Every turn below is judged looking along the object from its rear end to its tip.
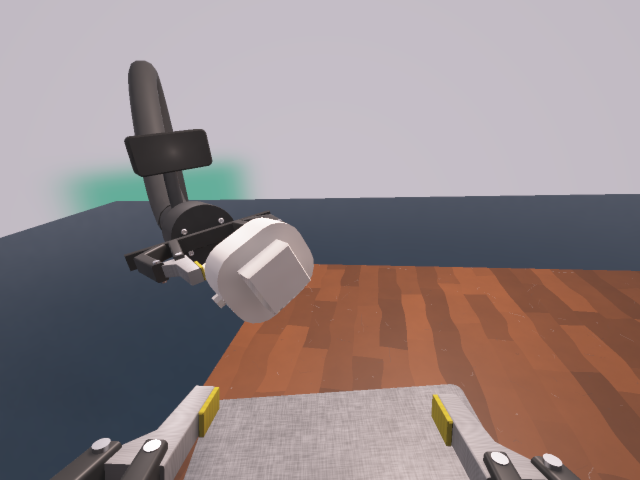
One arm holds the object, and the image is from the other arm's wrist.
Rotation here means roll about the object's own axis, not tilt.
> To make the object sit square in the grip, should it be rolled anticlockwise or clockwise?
anticlockwise

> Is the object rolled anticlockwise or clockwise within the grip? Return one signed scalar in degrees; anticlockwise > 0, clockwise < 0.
-20
